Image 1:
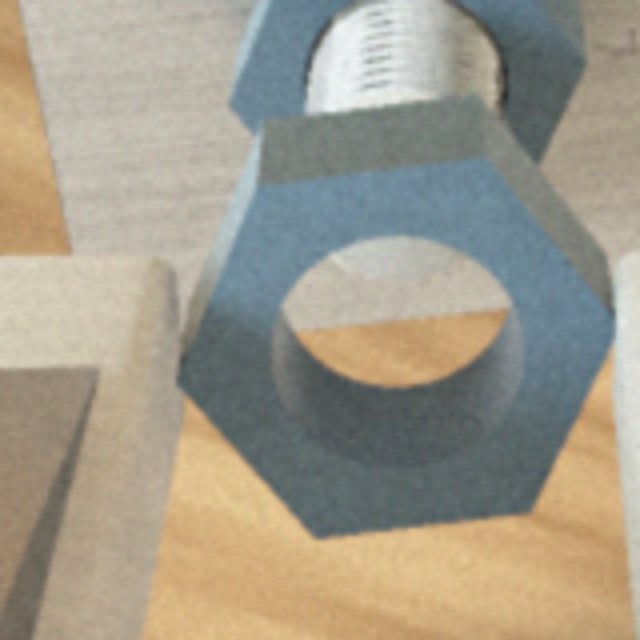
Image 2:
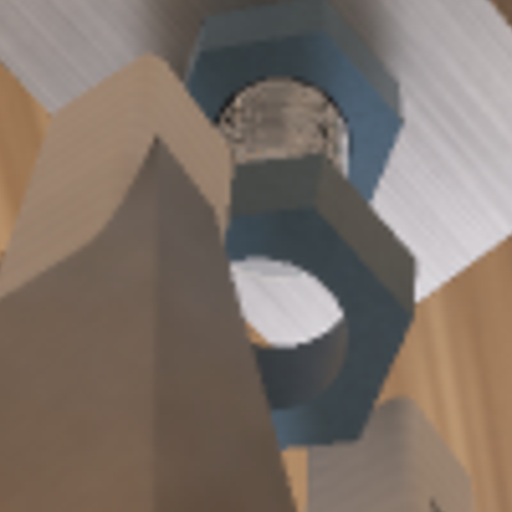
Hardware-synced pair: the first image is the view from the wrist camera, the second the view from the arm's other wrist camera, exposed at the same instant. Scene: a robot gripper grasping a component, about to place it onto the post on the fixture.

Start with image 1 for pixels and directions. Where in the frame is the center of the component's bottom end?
(396, 277)
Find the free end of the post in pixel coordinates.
(400, 193)
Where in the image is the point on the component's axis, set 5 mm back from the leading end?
(397, 322)
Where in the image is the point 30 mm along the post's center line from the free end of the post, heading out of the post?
(383, 519)
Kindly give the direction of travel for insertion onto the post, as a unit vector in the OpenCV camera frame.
[0.00, -0.49, 0.87]
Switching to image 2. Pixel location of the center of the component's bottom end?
(274, 275)
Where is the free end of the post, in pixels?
(277, 217)
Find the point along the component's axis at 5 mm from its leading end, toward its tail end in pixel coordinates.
(267, 310)
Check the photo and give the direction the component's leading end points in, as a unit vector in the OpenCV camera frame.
[0.07, -0.50, 0.86]
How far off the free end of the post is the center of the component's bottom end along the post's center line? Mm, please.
9 mm
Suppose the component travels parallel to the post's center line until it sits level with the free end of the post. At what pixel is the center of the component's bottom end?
(277, 217)
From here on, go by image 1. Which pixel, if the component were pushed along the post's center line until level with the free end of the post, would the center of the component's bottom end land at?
(400, 193)
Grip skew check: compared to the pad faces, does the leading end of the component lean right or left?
left
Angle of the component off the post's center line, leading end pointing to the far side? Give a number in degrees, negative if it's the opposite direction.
4
